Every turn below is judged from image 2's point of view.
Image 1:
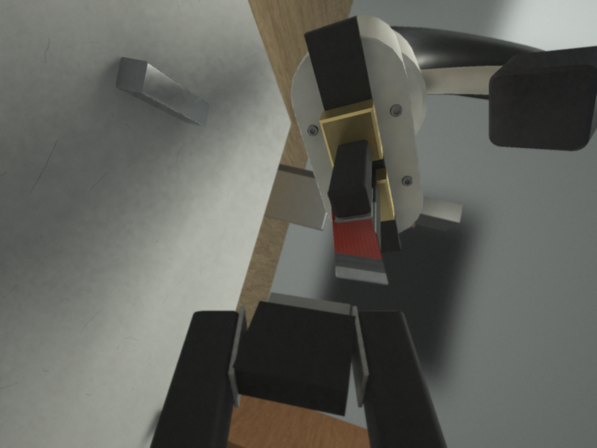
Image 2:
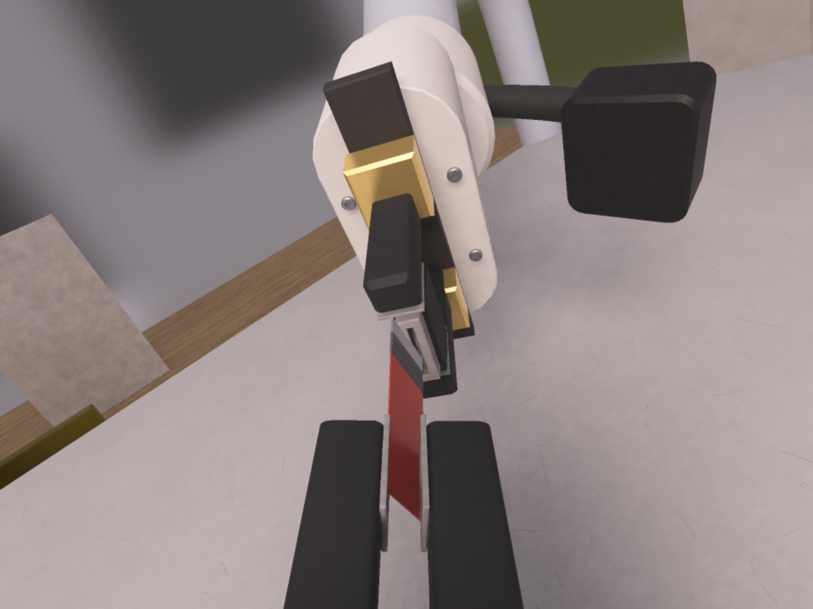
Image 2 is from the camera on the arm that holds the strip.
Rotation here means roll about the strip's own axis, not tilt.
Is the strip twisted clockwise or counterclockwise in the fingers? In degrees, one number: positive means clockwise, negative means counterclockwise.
-26.9
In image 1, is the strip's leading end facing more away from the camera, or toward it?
Toward
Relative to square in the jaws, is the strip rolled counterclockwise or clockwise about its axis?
Counterclockwise
